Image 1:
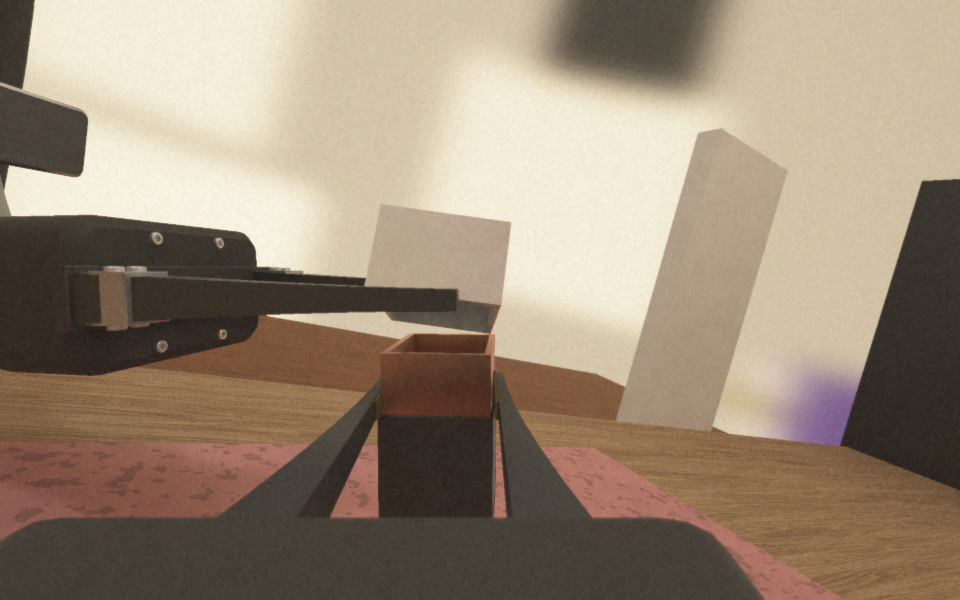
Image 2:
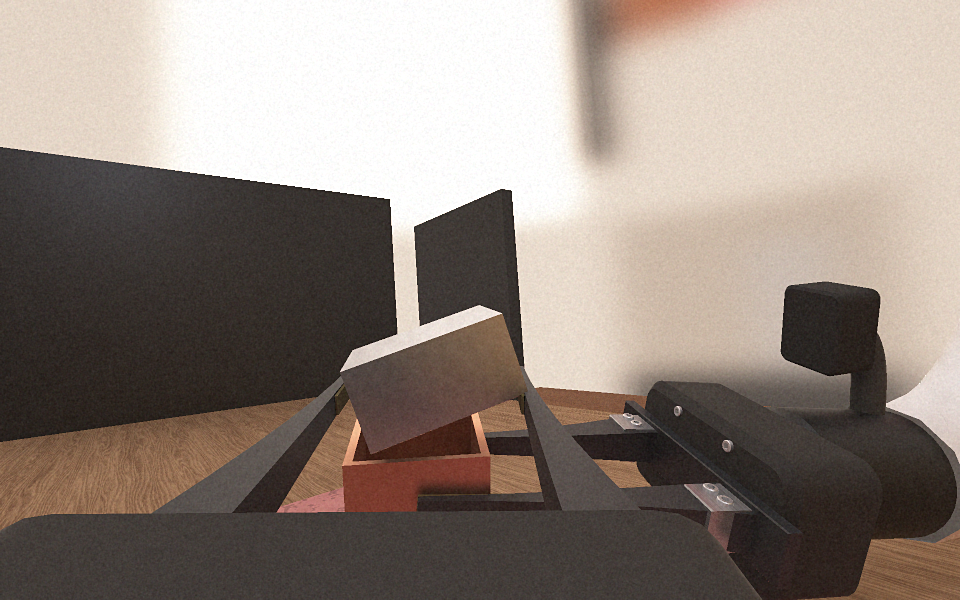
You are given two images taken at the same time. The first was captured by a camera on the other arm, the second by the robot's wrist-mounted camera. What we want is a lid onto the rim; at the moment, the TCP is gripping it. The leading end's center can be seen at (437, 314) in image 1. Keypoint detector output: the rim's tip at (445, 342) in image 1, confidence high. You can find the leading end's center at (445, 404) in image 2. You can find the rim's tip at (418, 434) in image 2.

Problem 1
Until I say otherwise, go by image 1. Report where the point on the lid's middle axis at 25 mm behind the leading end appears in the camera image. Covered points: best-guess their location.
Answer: (447, 253)
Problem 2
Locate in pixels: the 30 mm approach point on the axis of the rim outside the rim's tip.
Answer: (445, 269)
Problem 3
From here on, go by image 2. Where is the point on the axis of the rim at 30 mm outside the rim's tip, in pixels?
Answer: (416, 362)
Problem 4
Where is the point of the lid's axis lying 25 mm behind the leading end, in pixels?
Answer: (424, 345)
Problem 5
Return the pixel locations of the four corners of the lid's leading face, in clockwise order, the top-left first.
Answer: (376, 414), (500, 367), (528, 392), (370, 454)
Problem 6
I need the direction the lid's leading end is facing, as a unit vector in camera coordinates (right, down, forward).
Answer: [0.32, 0.94, 0.11]
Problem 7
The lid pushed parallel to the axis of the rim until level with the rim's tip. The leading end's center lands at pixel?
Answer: (445, 434)
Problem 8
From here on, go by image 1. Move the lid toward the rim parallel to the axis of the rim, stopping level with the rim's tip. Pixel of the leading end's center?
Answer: (437, 346)
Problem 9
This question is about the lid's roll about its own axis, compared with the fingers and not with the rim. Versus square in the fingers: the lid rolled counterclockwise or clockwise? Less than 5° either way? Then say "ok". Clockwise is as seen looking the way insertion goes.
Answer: Counterclockwise
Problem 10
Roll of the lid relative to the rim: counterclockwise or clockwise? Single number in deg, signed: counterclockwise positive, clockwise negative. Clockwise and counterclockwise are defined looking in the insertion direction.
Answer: 4
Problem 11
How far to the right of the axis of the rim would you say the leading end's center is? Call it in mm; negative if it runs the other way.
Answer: -3.0
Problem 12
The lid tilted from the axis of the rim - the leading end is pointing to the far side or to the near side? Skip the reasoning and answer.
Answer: Near side
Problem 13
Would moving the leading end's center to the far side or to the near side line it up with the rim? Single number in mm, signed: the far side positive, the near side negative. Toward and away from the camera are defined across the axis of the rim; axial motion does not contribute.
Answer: 10.5
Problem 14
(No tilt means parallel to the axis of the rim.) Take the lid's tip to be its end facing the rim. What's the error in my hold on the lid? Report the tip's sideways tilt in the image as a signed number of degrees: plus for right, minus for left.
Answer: -9°
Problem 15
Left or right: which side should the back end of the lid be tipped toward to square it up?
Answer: Left
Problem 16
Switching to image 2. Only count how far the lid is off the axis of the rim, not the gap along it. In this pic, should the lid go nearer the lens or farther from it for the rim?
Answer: Farther
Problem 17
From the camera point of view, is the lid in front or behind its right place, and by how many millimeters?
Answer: In front, 1.3 mm
